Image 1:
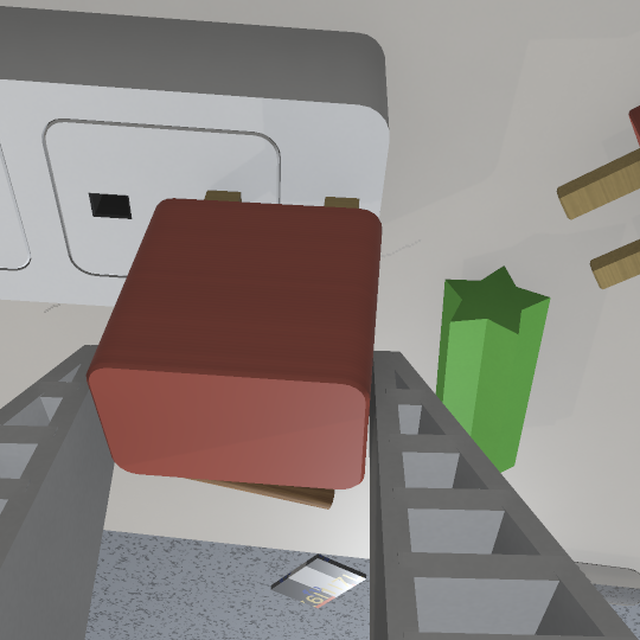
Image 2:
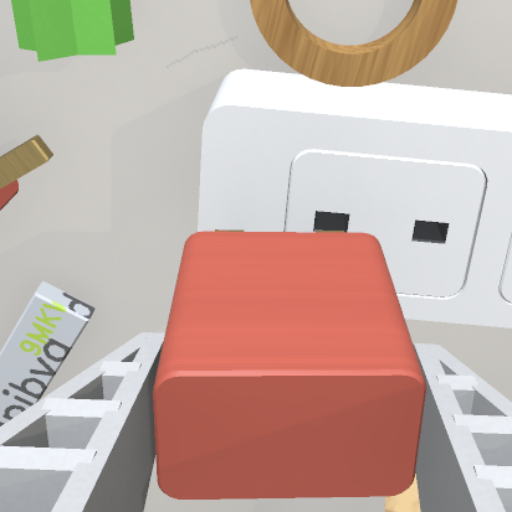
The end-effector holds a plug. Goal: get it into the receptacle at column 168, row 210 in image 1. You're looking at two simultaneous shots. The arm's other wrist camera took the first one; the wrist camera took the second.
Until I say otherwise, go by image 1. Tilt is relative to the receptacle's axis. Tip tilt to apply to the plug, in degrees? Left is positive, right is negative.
+3.7°
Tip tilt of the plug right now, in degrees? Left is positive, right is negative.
-3.7°
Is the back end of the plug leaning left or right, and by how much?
Left, 3.7°
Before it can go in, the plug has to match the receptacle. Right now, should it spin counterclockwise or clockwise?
clockwise
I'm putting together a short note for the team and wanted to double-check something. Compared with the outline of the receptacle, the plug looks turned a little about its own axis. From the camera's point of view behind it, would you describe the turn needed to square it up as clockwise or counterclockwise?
Clockwise
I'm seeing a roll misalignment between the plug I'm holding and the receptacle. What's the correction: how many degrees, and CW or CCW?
3.2° CW
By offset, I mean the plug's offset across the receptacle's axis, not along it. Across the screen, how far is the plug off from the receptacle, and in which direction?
20.7 mm to the right
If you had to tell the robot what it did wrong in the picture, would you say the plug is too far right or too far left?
I'd say it's too far right.
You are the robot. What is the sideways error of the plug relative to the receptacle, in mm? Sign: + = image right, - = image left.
+20.7 mm
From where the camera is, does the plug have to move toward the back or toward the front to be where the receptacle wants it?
back
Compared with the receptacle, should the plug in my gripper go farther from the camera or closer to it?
It should go farther from the camera.
